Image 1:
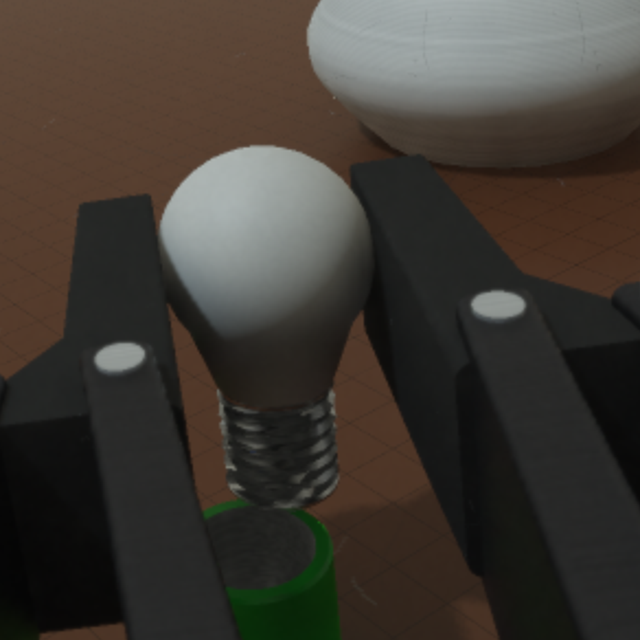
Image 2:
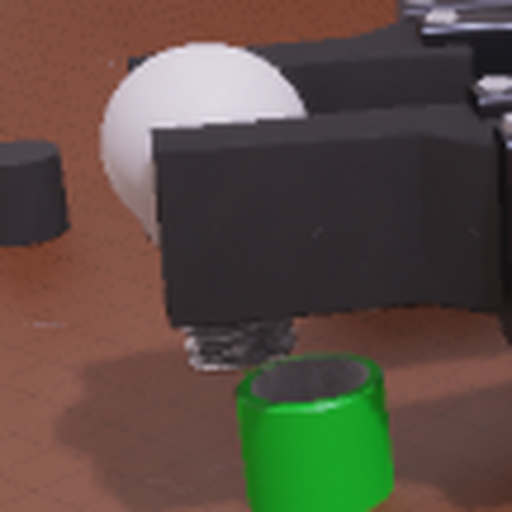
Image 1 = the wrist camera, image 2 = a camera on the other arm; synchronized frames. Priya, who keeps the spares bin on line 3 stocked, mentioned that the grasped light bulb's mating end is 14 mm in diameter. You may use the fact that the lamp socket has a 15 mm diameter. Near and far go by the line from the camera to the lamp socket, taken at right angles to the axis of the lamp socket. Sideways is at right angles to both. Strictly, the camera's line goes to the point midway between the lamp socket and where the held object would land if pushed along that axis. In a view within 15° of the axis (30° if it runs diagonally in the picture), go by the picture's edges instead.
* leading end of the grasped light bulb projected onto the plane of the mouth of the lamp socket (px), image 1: [284, 502]
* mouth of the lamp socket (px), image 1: [251, 545]
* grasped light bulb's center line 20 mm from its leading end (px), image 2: [219, 212]
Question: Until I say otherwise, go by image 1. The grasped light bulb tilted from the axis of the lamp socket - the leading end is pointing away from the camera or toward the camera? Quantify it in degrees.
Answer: toward, 3 deg
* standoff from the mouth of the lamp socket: 3.0 mm
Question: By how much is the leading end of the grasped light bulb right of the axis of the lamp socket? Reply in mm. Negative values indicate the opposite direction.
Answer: 4.5
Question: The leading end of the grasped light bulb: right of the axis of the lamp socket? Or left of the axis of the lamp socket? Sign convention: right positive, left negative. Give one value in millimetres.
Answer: 4.5
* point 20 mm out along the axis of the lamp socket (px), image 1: [234, 395]
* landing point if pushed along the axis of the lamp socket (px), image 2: [246, 375]
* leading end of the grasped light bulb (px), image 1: [282, 481]
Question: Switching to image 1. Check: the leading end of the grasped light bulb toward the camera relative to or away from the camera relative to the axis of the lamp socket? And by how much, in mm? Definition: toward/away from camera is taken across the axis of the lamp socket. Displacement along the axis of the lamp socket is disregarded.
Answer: away, 7.8 mm
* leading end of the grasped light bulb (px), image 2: [243, 354]
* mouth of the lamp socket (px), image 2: [309, 379]
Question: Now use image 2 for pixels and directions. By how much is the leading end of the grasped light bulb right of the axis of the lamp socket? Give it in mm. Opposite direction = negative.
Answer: -7.8
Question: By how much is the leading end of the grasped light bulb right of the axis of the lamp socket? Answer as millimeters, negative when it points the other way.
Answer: -7.8
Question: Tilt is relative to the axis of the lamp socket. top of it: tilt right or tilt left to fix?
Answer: right
